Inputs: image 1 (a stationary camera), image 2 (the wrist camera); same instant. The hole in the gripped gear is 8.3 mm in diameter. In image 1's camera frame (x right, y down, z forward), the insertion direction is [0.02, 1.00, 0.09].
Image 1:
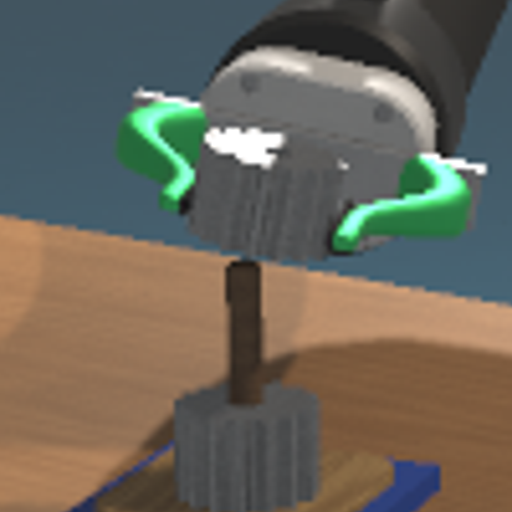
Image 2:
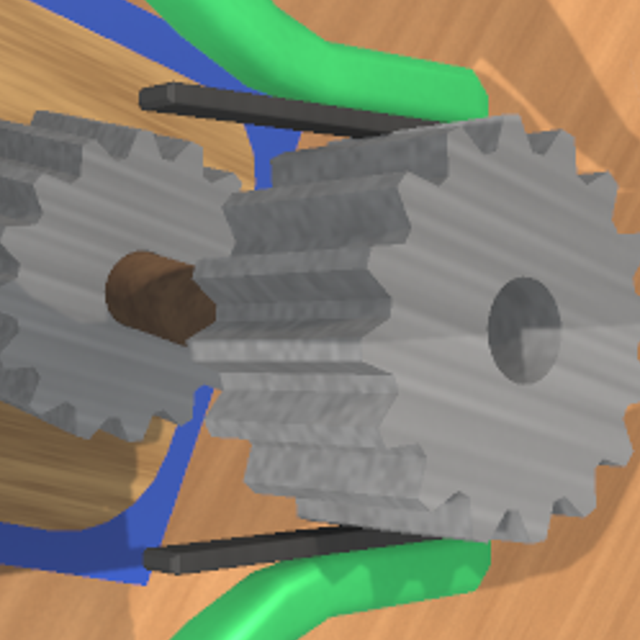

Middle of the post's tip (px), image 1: (243,263)
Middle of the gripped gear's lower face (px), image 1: (257,239)
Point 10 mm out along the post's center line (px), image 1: (242,219)
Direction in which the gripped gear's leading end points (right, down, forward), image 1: [-0.19, 0.98, 0.11]
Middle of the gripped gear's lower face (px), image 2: (349,333)
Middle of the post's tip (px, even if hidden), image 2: (333,352)
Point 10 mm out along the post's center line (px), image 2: (406,376)
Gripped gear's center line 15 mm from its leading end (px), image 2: (471,331)
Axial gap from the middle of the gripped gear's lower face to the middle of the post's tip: 4.9 mm
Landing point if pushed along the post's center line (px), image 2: (314,322)
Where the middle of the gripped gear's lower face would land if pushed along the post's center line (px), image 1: (257,260)
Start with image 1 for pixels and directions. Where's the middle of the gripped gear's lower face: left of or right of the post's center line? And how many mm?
3.2 mm right
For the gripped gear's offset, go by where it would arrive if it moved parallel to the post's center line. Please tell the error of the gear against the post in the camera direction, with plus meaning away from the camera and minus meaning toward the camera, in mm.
+2.1 mm
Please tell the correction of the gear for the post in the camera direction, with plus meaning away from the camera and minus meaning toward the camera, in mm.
-2.1 mm
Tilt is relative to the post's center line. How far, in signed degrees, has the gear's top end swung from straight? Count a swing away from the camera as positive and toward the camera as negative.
-2°
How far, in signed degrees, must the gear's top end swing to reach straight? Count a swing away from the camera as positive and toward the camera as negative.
+2°
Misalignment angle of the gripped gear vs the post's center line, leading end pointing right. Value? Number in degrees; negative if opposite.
-12
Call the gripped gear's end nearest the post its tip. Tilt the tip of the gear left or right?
Right
